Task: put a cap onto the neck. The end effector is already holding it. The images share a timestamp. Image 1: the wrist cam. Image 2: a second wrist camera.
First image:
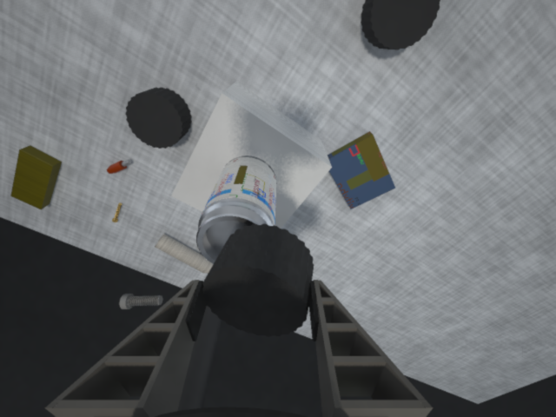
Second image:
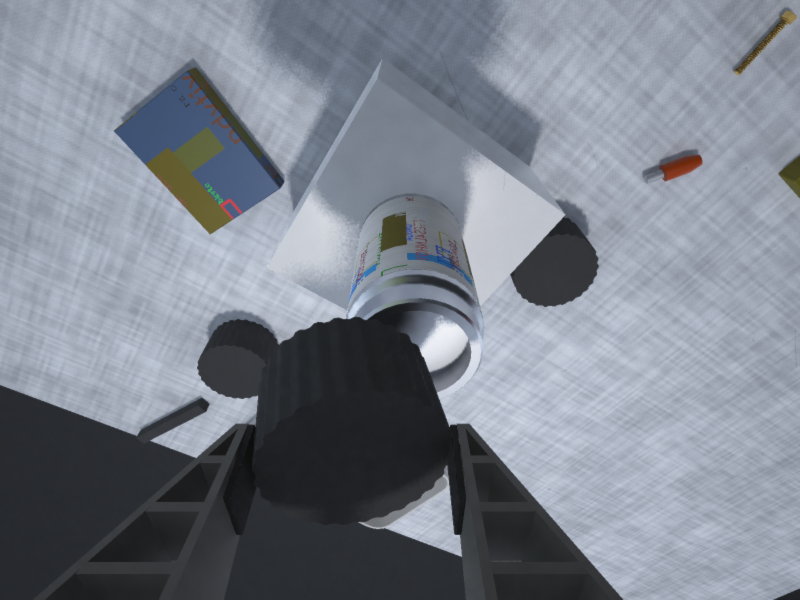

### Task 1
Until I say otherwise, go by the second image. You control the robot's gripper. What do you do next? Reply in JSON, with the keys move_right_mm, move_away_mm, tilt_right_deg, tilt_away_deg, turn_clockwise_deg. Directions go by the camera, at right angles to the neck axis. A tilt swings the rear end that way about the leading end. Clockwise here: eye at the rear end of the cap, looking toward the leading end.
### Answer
{"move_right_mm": 22.9, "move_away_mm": -1.7, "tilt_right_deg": -11, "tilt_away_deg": 1, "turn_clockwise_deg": 0}
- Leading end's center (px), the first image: (268, 260)
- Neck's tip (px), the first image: (233, 245)
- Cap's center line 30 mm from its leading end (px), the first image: (253, 303)
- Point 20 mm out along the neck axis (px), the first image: (227, 268)
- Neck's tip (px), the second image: (415, 356)
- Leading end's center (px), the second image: (345, 385)
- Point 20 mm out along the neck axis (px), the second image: (417, 398)
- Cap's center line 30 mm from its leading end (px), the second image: (356, 461)
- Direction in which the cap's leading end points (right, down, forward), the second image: [-0.19, -0.53, 0.82]
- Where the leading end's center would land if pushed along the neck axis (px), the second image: (349, 357)
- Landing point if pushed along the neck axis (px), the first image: (269, 244)
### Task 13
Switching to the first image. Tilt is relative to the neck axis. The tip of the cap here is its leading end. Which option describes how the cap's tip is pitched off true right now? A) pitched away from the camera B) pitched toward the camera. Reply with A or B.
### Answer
B
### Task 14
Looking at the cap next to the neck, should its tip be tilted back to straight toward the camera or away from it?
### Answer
Its tip should be tilted back away from the camera.
